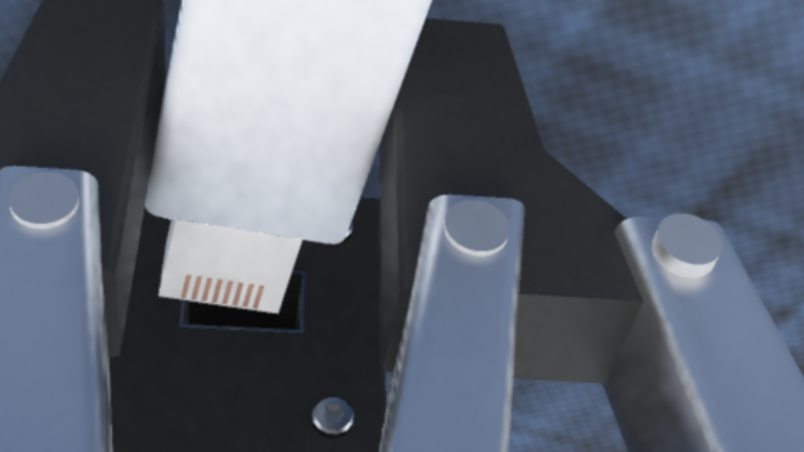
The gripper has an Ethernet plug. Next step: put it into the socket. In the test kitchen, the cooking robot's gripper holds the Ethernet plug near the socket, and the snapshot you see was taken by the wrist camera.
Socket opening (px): (243, 298)
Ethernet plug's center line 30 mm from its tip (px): (283, 51)
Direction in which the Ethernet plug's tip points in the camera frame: [-0.25, 0.74, 0.62]
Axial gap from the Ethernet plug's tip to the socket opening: 9.4 mm
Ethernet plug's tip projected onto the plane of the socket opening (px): (218, 333)
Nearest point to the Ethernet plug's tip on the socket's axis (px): (246, 244)
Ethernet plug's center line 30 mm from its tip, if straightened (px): (229, 59)

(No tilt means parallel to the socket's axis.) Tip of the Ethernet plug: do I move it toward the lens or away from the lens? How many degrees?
Away from the lens, 3°

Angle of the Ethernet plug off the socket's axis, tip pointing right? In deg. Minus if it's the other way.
-8

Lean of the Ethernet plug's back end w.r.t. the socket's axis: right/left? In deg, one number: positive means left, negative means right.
-8

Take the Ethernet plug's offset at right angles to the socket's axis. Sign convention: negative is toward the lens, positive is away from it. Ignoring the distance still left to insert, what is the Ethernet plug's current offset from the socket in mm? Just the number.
-4.4
